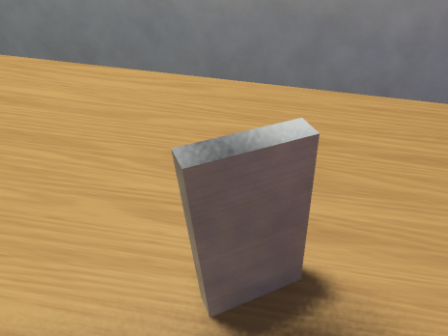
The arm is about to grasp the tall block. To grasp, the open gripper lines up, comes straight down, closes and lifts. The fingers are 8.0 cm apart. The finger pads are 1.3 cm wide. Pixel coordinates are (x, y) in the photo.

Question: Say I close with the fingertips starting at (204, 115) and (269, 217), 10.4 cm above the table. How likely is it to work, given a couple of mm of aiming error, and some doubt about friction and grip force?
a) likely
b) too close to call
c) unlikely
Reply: a
